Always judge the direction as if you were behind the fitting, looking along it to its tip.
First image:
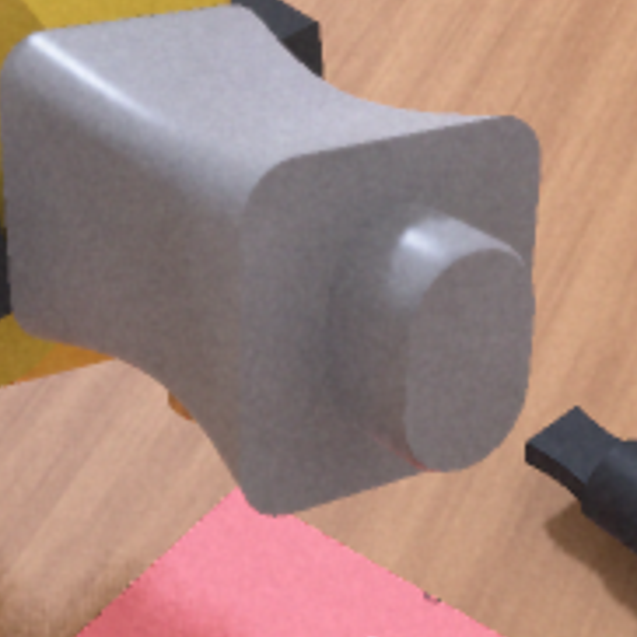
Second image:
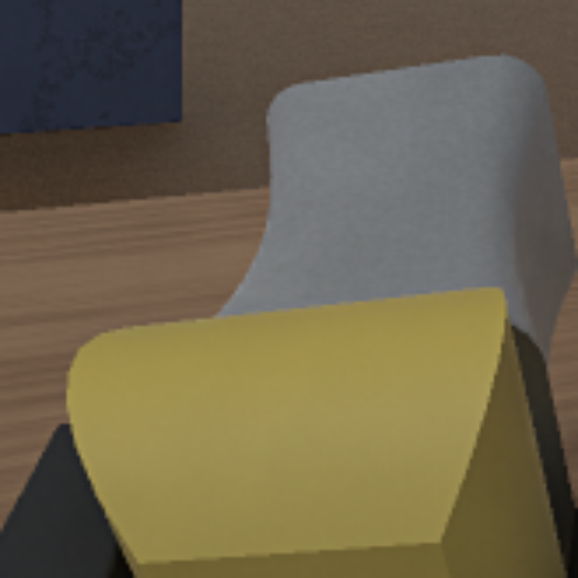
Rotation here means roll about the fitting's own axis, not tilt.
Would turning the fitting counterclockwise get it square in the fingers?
No

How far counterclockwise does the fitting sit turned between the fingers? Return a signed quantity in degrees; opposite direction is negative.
+15

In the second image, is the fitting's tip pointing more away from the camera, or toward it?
Away
